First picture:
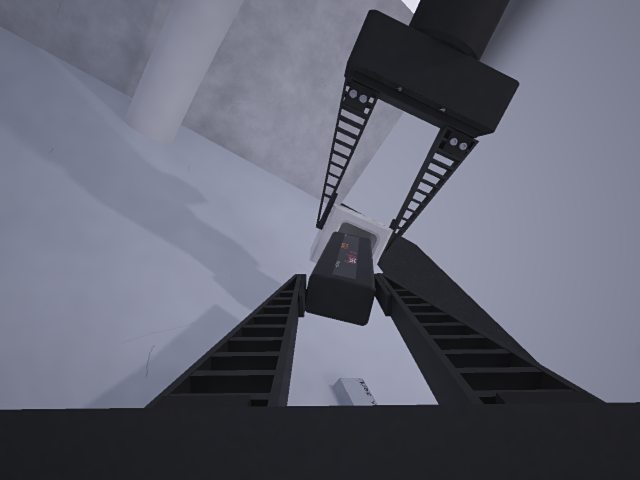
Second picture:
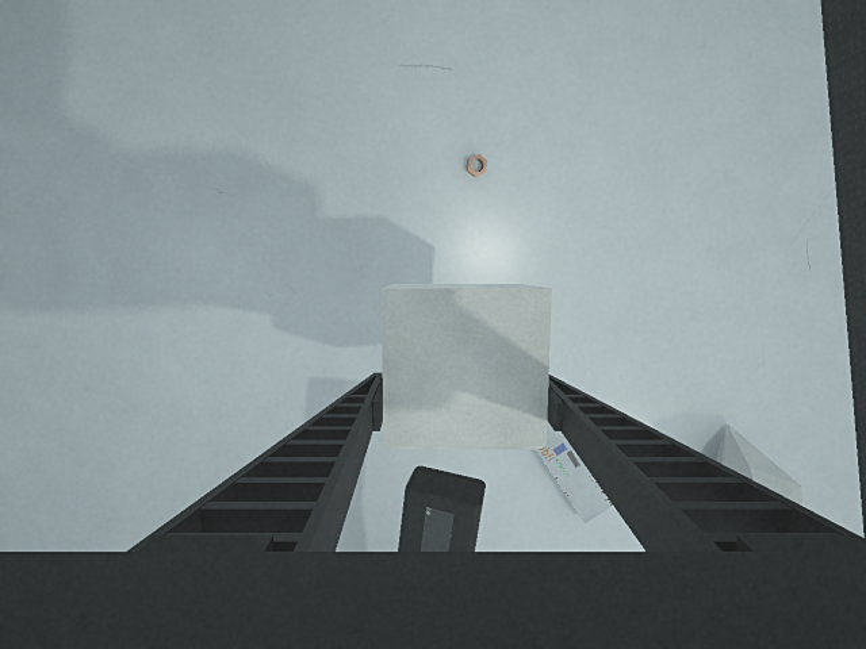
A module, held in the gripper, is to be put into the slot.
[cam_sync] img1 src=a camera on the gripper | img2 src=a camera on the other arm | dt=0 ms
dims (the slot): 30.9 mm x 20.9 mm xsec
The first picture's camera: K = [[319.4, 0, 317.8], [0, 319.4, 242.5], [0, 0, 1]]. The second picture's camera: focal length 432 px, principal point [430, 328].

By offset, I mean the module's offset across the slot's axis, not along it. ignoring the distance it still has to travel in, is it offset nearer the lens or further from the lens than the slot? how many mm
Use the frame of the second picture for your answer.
further from the lens, 3 mm

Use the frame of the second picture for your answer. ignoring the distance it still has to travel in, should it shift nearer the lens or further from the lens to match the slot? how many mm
nearer the lens, 3 mm

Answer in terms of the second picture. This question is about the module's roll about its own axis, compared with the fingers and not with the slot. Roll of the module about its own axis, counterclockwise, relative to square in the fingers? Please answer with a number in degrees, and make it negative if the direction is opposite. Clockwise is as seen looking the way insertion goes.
-11.4

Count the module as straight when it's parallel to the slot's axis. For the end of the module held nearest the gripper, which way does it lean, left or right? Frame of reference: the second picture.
left

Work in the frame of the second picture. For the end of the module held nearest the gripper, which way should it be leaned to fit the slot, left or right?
right

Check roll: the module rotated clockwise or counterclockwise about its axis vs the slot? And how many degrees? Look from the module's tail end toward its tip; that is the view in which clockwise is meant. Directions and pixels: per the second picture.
12.8° counterclockwise

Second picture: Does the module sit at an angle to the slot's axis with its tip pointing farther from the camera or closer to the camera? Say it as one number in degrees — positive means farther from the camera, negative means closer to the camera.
-5.3

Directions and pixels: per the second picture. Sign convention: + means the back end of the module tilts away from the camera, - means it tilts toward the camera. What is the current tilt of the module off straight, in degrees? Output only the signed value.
+5.3

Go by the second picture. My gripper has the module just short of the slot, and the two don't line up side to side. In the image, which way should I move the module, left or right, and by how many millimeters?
Right, 6 mm

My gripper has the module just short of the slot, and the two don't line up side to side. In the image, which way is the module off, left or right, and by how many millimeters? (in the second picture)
Left, 6 mm

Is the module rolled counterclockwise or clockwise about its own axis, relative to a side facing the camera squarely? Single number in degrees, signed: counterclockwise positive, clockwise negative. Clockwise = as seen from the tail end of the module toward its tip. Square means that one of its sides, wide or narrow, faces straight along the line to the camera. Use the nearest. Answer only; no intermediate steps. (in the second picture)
6.4
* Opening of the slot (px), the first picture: [355, 241]
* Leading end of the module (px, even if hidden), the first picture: [349, 246]
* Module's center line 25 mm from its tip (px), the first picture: [347, 255]
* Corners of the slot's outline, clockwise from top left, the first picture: [343, 220], [379, 236], [367, 260], [332, 245]
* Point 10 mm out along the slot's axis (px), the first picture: [357, 243]
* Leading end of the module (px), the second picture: [446, 484]
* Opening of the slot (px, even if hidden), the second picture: [464, 429]
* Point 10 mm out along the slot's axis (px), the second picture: [464, 456]
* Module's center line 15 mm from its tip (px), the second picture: [441, 519]
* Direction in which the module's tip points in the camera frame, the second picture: [0.12, -0.97, -0.23]
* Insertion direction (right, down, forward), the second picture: [0.00, -0.99, -0.13]
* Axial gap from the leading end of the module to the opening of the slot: 22 mm
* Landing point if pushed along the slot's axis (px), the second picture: [447, 426]
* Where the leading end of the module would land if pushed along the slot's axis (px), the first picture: [346, 241]

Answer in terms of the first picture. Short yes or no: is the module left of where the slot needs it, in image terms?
Yes

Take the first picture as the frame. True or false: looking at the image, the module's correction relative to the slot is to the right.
True
